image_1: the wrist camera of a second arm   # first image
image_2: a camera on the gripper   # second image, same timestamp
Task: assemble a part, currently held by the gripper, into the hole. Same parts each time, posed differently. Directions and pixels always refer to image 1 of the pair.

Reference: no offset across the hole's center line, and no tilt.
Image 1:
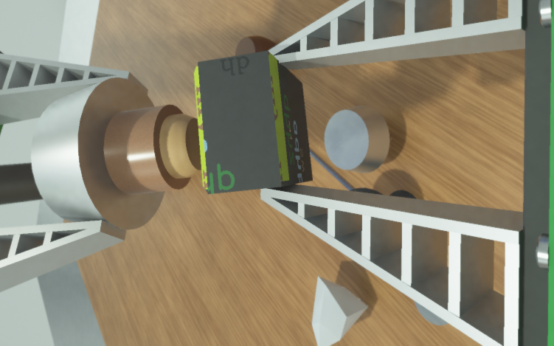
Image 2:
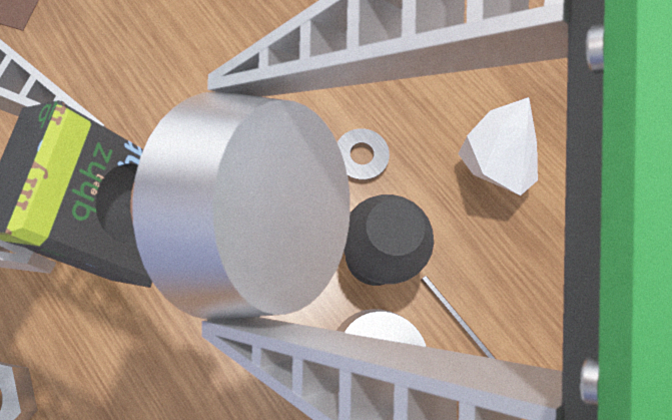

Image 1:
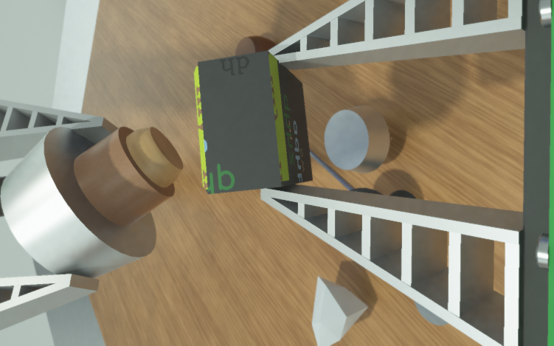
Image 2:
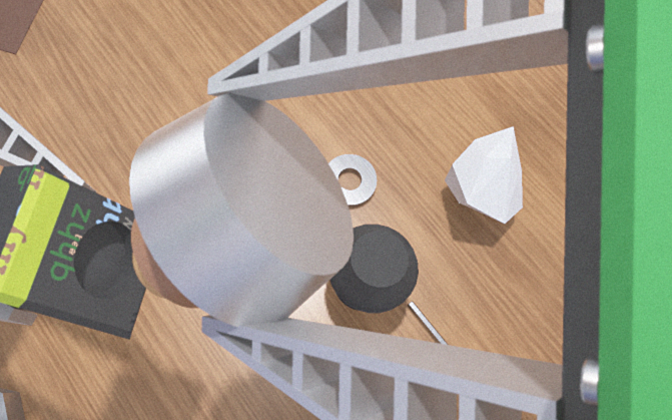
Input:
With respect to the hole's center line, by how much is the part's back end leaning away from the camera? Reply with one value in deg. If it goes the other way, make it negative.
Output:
-12
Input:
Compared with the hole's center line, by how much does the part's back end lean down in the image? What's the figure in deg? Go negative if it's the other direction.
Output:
28

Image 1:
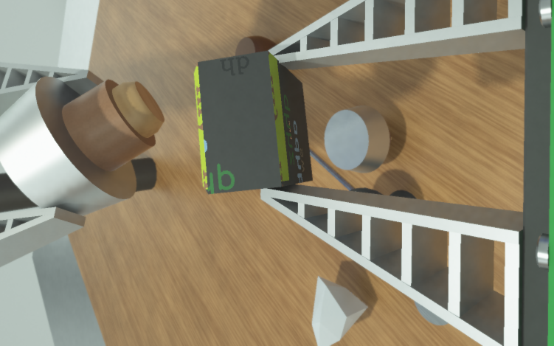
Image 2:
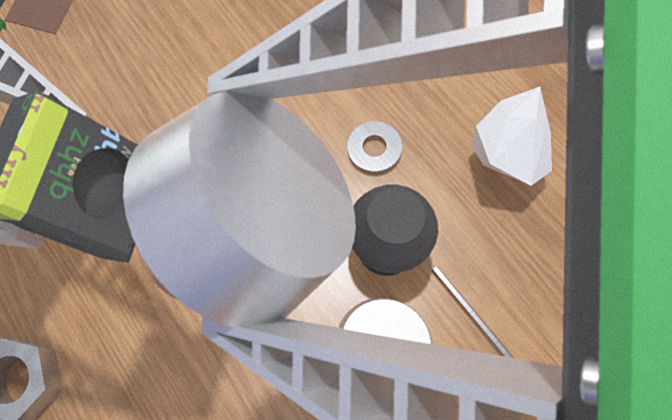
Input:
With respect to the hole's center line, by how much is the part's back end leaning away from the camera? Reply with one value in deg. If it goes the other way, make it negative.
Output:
-15
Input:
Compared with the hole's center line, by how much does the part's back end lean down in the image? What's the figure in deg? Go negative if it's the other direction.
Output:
24
